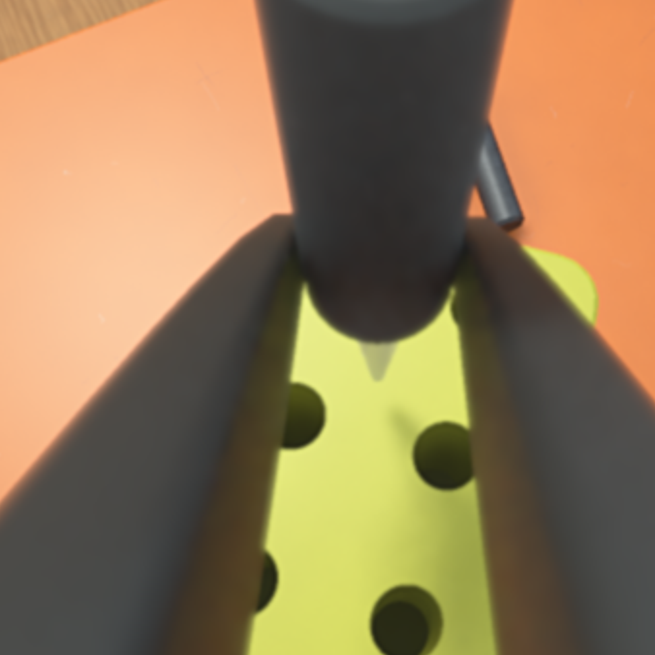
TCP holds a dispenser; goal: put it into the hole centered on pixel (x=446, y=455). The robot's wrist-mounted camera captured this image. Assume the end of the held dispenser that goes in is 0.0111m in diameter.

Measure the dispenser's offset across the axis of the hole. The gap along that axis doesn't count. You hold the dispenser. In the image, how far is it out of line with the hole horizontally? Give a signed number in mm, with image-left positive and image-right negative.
+11.9 mm

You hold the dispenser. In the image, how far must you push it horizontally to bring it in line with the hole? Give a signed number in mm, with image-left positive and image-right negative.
-11.9 mm

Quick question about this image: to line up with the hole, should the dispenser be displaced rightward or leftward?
It should be displaced rightward.

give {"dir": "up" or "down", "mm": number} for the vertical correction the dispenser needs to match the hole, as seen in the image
{"dir": "down", "mm": 10.8}

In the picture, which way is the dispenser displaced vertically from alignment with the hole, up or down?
Up

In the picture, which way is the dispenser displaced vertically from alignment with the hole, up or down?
Up
